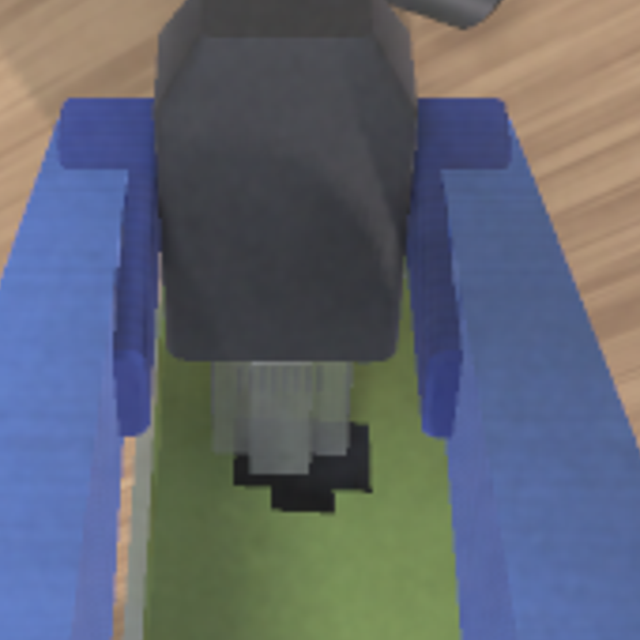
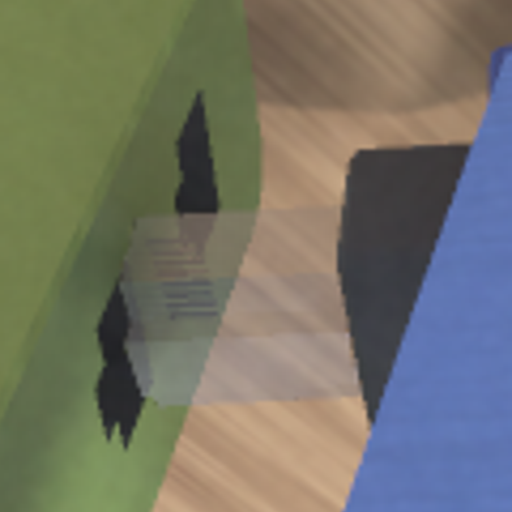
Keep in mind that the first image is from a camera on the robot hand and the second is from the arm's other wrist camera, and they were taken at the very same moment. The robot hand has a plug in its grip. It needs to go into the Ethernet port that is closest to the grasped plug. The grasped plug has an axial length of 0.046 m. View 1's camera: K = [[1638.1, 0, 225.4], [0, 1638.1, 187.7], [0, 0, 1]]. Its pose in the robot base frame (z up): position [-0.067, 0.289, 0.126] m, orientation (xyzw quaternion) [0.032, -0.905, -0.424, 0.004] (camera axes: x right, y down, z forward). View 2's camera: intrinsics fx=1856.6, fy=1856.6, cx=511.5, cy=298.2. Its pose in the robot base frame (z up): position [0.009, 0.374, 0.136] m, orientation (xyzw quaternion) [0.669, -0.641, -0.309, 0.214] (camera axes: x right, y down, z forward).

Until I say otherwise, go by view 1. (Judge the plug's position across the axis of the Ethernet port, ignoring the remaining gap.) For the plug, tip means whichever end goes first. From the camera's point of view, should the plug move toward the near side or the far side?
Toward the near side.

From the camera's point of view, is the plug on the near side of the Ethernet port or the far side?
The far side.

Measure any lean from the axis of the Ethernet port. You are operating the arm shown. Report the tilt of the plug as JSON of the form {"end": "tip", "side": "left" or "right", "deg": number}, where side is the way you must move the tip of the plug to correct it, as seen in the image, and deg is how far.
{"end": "tip", "side": "left", "deg": 5}

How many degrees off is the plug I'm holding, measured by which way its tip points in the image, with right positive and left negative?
5°

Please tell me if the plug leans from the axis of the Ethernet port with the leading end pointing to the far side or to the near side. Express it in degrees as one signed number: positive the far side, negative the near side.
-6

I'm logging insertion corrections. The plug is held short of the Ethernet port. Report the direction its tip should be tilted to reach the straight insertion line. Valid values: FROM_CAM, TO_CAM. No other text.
FROM_CAM
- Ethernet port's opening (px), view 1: (302, 454)
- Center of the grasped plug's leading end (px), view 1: (279, 426)
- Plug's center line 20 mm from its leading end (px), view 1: (281, 268)
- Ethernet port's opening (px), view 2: (126, 356)
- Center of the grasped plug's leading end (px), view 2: (143, 313)
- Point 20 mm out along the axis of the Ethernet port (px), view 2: (415, 383)
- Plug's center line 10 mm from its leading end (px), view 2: (288, 305)
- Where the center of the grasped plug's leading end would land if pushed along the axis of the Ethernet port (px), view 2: (130, 312)
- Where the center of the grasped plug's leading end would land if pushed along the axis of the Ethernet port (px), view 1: (278, 431)
